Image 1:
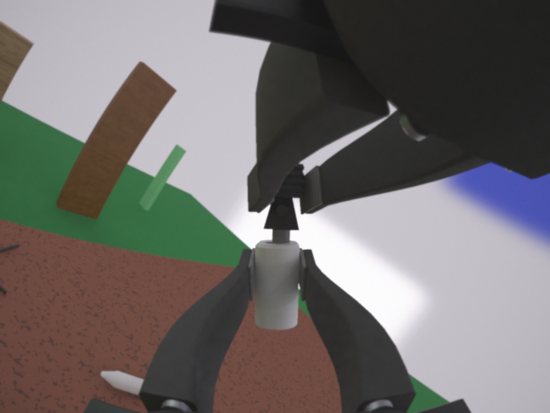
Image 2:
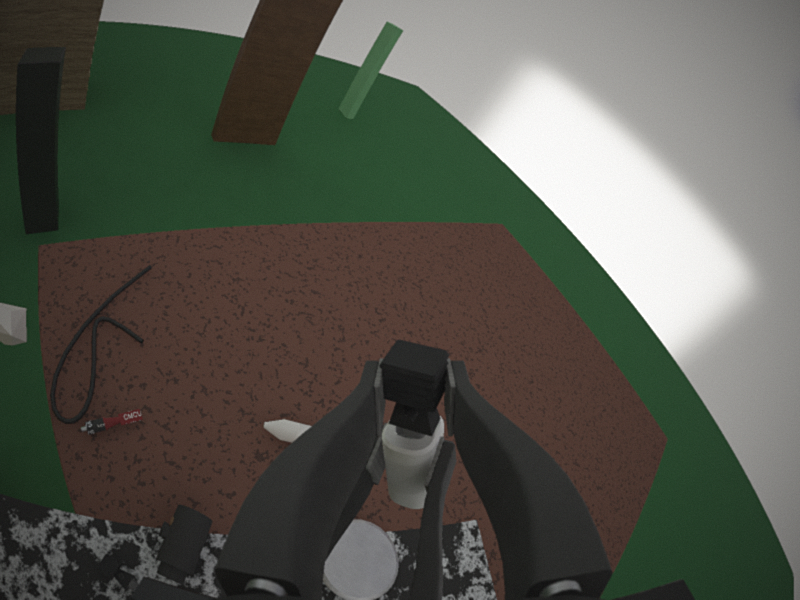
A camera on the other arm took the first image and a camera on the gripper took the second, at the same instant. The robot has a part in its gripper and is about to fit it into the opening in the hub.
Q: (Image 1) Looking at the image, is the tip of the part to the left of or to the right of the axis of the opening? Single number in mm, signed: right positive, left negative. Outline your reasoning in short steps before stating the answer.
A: Tip at (280, 242), opening at (275, 242)
Gap along the axis ≈ 0.3 mm
Pushed straight in, it lands at (280, 242)
Its miss has a component of 5.8 px right
Scale that way ≈ 2.09 px/mm
Offset = 5.8 / 2.09 = 2.8 mm
=> 2.8
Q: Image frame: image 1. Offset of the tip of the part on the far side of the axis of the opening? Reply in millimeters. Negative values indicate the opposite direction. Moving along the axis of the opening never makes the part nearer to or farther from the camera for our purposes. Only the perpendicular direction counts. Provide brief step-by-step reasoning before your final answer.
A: Image 1: tip at (280, 242), opening at (275, 242)
Image 2: tip at (414, 432), opening at (408, 430)
Let g be the gap along the axis, d the offset away from image 1's camera, and s the offset to the right in image 1
s ≈ 2.8 mm
In image 1 it looks 0.2 mm out along the axis: 0.99 g + 0.13 d = 0.2
In image 2 it looks -0.9 mm out along the axis: 0.67 g + 0.69 d - 0.29 s = -0.9
Solving: g = 0.3 mm, d = -0.4 mm
=> -0.4
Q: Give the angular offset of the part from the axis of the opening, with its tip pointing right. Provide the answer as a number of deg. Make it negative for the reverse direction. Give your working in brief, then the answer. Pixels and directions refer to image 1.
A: Tip at (280, 242)
20 mm back along its center line: (282, 200)
If it were straight, that would be at (281, 200)
The difference has a component of 1.1 px right
At about 2.11 px/mm, that's 1.1 / 2.11 = 0.5 mm
Its tail end leans asin(0.5 / 20) = 1° that way, so its tip points left
=> -1
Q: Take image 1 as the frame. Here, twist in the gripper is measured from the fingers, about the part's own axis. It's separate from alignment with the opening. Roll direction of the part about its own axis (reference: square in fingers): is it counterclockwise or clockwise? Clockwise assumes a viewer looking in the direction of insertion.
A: clockwise
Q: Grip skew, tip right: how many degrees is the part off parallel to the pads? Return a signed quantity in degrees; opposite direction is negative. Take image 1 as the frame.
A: 0
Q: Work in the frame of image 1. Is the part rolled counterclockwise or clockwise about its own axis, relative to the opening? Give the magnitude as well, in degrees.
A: 1 deg counterclockwise
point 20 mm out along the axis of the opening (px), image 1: (275, 200)
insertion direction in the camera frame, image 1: [-0.01, 1.00, 0.00]
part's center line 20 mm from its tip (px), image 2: (414, 394)
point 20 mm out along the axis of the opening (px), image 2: (406, 392)
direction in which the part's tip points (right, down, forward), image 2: [0.02, 0.86, 0.51]
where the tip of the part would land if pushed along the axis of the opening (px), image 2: (414, 432)
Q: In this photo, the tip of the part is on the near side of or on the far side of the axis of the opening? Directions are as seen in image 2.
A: near side
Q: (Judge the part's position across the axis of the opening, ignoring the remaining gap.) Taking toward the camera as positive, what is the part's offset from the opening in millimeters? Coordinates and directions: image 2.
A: 1.5 mm
